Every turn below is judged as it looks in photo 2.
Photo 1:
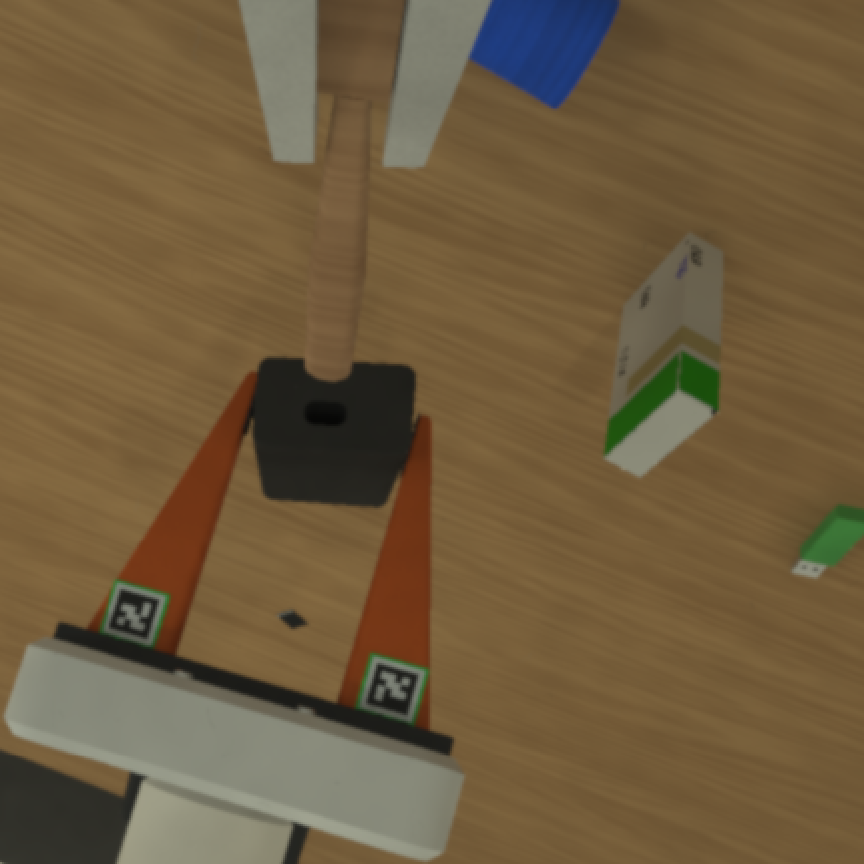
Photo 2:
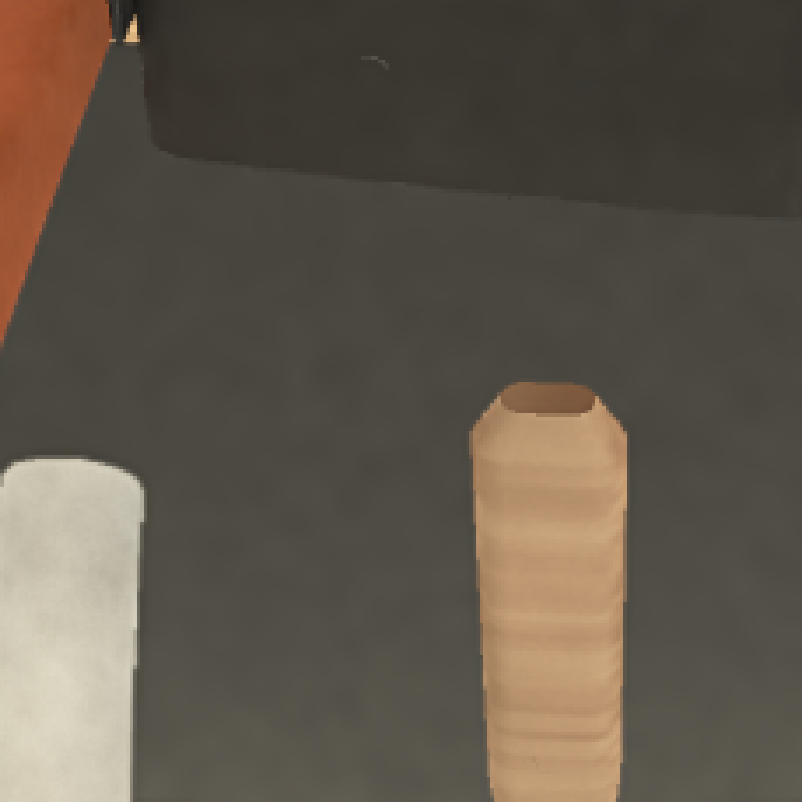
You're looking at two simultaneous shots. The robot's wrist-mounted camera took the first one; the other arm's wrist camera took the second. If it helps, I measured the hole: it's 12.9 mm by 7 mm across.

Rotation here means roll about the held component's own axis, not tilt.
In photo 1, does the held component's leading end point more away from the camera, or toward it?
Away
